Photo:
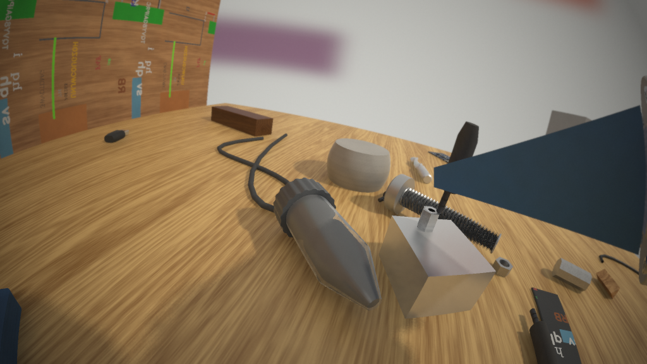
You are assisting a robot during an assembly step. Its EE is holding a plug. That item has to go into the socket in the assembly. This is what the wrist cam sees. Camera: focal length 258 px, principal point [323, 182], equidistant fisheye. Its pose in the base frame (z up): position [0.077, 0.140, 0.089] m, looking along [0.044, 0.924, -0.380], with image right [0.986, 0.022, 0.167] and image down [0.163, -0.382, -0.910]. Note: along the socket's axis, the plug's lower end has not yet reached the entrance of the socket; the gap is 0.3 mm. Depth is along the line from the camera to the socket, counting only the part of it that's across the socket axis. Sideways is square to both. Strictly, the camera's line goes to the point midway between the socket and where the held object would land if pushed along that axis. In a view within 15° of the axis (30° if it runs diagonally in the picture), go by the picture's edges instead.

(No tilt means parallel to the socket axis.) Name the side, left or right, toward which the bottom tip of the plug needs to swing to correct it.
right
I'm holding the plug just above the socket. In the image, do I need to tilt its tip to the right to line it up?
Yes
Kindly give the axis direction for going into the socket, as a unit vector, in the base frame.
[0.00, 0.00, -1.00]
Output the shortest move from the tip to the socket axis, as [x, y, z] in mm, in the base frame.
[-3.6, 1.7, 0.0]
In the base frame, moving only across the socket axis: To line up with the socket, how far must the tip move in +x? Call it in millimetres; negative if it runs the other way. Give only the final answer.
-3.6
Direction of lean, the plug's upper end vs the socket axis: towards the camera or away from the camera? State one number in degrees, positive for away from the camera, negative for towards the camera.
-5.1
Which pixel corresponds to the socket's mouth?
[431, 210]
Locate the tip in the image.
[438, 212]
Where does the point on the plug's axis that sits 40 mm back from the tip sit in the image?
[467, 139]
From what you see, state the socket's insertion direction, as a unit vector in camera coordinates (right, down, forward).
[-0.17, 0.91, 0.38]
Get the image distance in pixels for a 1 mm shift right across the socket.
1.9
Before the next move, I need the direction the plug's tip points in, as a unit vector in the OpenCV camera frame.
[-0.16, 0.87, 0.47]
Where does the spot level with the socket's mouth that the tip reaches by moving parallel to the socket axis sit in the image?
[438, 212]
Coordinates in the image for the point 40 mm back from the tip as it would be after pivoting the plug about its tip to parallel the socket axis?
[464, 137]
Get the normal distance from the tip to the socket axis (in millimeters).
4.0 mm
